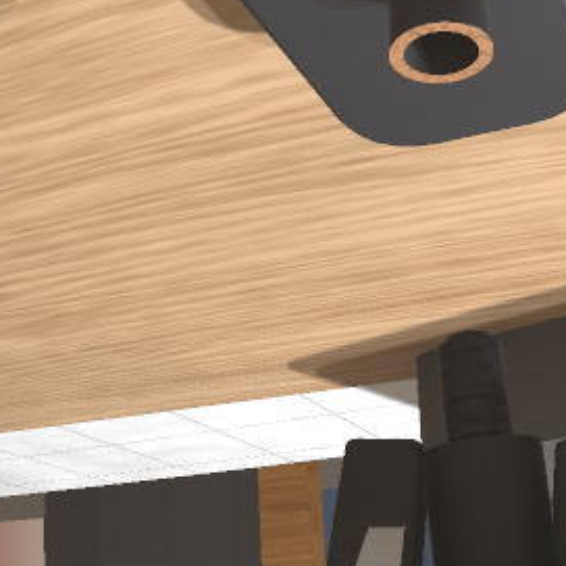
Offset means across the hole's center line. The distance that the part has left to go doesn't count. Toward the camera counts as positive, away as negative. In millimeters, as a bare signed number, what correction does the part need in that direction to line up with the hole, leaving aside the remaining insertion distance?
19.5
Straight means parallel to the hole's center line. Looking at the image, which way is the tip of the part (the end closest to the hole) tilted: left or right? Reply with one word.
left
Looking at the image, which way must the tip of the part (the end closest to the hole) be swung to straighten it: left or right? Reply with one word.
right
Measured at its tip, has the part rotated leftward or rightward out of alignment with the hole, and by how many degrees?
Leftward, 2°
